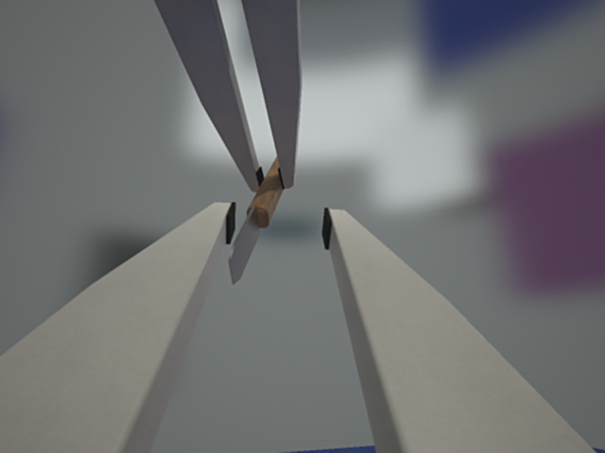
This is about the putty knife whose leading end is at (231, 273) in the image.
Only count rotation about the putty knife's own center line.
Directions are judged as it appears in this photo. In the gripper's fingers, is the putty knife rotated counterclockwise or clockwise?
clockwise
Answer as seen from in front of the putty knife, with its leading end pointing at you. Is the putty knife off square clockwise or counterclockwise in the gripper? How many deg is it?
clockwise, 9°
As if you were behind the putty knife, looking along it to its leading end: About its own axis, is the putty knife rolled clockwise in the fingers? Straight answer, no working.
no
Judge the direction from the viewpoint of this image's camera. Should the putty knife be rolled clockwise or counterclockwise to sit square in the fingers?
counterclockwise
